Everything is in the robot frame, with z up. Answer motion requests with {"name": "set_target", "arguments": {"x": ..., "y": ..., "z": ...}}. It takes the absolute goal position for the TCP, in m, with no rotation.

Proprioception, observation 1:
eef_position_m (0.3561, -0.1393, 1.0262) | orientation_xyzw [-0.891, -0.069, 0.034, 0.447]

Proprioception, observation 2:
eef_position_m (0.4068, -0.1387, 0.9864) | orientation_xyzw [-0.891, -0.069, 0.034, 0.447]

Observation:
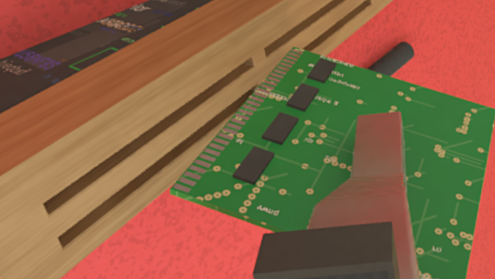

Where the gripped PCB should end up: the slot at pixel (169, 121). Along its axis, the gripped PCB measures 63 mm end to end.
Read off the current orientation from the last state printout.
[-0.891, -0.069, 0.034, 0.447]
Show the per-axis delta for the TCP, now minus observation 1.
(0.0507, 0.0006, -0.0398)
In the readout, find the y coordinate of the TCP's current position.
-0.1387 m
